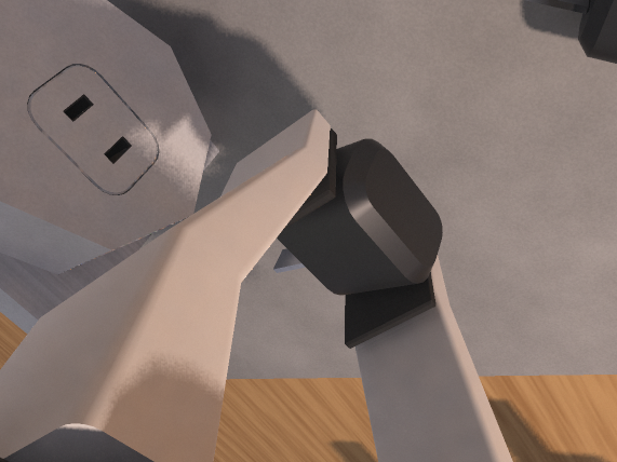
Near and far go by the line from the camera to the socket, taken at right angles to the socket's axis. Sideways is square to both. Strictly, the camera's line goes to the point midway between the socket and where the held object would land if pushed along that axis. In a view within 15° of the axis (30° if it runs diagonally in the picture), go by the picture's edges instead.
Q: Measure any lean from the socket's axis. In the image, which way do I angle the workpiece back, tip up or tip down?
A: Tip down
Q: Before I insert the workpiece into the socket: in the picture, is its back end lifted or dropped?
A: Dropped
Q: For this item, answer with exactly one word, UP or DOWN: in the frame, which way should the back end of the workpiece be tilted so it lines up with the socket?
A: UP
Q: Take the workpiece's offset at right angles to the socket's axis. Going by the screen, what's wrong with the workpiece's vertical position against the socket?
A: It's low
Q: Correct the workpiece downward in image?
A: No
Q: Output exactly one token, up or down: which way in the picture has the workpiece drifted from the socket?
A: down
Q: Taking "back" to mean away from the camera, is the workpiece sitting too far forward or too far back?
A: too far back
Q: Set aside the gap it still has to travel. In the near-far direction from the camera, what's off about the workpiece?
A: It's too far from the camera.
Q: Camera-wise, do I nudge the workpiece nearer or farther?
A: nearer
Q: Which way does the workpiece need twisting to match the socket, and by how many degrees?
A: Clockwise, 7°
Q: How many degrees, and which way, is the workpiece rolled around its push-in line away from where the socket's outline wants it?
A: 7° counterclockwise.
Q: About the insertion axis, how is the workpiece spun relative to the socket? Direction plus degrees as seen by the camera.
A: CCW 7°
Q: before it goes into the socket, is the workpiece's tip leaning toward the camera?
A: no
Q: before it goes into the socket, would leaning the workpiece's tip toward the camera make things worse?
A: no
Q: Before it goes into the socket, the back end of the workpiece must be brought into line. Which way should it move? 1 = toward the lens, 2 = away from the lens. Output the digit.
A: 2
